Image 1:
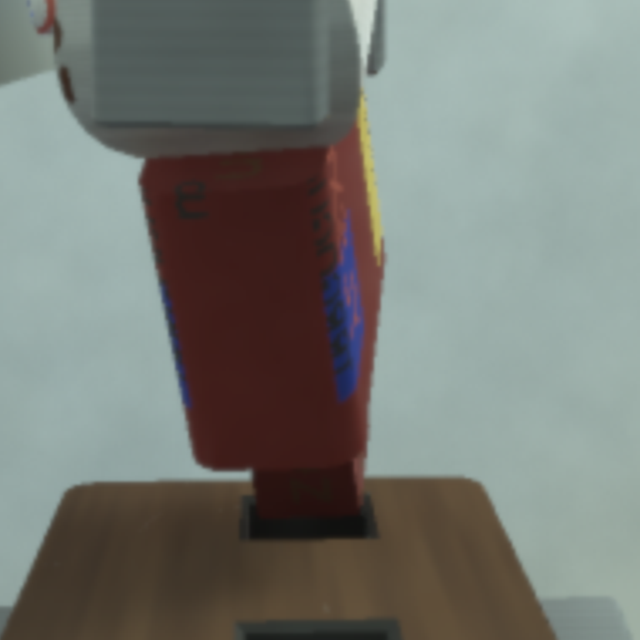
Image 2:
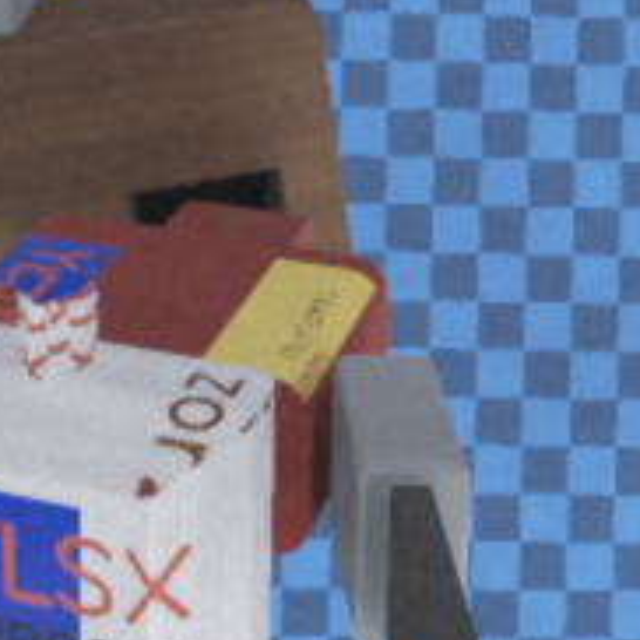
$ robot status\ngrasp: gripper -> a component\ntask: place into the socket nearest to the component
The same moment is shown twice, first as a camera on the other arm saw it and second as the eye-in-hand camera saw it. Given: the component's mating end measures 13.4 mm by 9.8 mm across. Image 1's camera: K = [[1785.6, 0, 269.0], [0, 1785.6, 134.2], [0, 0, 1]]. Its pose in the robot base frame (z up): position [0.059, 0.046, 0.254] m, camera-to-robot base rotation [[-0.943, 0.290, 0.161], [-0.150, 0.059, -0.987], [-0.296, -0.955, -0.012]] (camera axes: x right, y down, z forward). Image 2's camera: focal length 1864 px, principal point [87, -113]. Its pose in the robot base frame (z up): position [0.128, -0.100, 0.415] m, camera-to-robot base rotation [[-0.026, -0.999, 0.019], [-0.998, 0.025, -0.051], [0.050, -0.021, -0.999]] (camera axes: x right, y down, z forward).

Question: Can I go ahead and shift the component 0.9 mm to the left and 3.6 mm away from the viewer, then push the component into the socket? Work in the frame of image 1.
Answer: No. That move goes the wrong way. Tilt the component's tail end 7 degrees to the right and 24 degrees away from the viewer, pivoting on its leading end. Roll it 9 degrees anticlockwise, as seen from its tail end. Move the component 0.9 mm to the left and 3.6 mm toward the viewer. Then slide it straight in.
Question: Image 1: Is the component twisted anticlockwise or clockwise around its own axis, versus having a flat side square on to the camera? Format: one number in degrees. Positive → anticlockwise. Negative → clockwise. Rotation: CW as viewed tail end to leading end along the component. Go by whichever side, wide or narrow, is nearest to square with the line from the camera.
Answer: -11
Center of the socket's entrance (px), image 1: [307, 515]
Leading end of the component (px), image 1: [316, 474]
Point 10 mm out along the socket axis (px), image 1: [305, 413]
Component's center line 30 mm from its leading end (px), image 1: [274, 213]
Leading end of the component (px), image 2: [250, 250]
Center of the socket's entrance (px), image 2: [212, 234]
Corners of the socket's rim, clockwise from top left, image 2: [134, 198], [273, 173], [288, 270], [151, 294]
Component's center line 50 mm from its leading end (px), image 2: [71, 476]
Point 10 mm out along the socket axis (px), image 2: [223, 277]
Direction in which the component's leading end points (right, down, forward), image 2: [0.37, -0.19, 0.91]
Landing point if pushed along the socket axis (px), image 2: [246, 237]
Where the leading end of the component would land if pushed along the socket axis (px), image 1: [316, 505]
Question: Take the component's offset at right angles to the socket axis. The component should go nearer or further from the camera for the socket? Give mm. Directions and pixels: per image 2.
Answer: Nearer, 1.4 mm.
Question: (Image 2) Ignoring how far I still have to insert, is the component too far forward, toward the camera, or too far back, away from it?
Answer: It's too far back.
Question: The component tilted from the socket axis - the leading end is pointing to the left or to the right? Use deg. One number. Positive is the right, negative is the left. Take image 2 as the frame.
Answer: +23
